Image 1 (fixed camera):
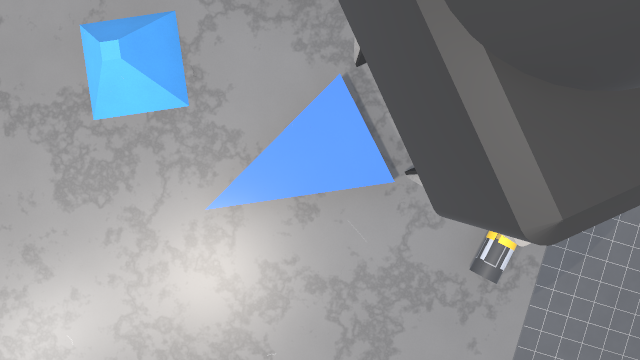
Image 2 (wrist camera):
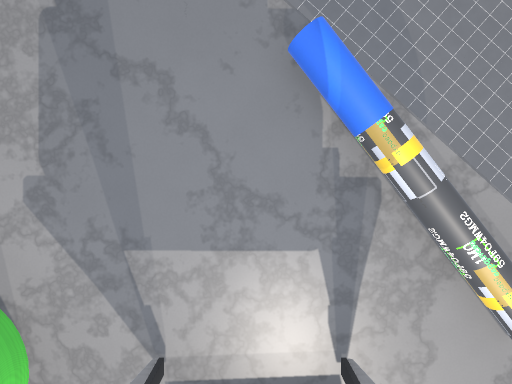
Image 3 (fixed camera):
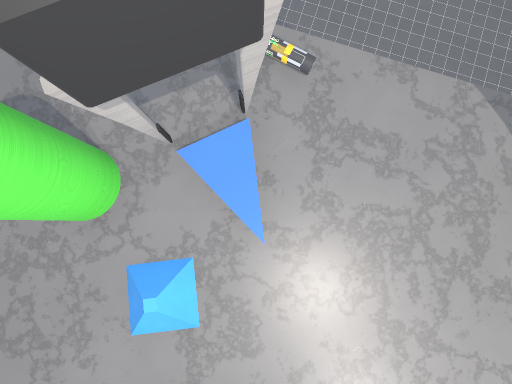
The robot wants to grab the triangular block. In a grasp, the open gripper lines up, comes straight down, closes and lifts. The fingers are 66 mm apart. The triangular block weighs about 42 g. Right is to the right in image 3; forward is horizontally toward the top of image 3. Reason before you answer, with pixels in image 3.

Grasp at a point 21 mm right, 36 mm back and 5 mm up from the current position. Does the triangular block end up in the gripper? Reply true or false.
Open fingertips: (194, 178) and (266, 148)
Their height above the table: 9 mm
Way in: clear.
The fingers overlap it by 5 mm from their tips.
Width at the pads: 50 mm
Once gripped, the pads press on it about 20° from head-on.
Weight: about 42 g
Center of mass: (230, 171), 6 mm horizontally from the middle of where it's gripped
The pads can hold that.
Answer: true
